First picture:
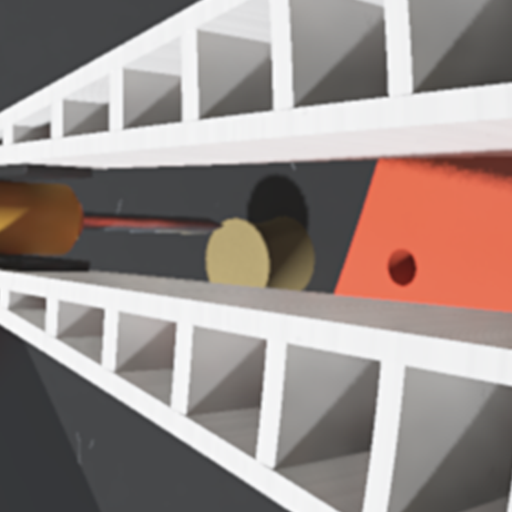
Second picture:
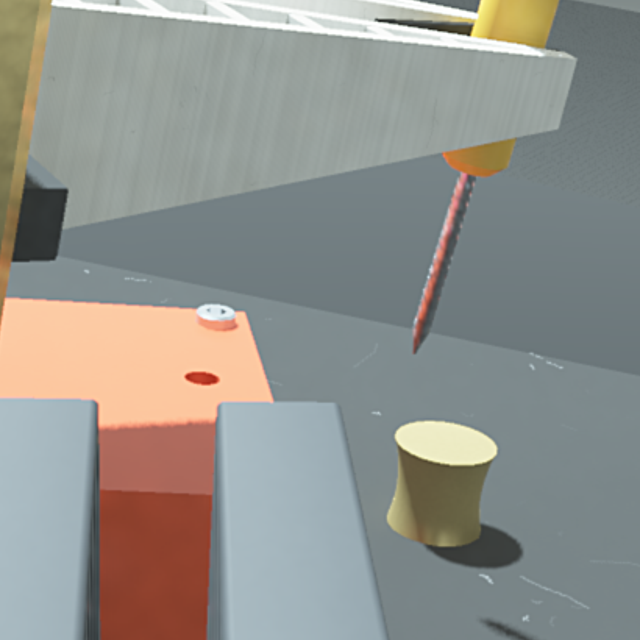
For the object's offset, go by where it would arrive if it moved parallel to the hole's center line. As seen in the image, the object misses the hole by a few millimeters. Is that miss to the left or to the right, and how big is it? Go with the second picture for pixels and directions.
To the right, 32.5 mm

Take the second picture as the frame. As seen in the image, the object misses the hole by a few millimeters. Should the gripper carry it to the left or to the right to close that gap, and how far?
To the left, 32.5 mm

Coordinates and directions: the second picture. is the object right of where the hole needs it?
yes

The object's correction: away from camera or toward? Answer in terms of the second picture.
Toward the camera.

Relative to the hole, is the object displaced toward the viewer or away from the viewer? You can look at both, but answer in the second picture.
Away from the viewer

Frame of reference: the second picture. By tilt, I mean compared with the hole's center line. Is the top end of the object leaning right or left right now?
Right

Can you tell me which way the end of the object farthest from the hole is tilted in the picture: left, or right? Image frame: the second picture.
Right

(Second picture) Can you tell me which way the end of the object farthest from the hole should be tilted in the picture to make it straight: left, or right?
Left
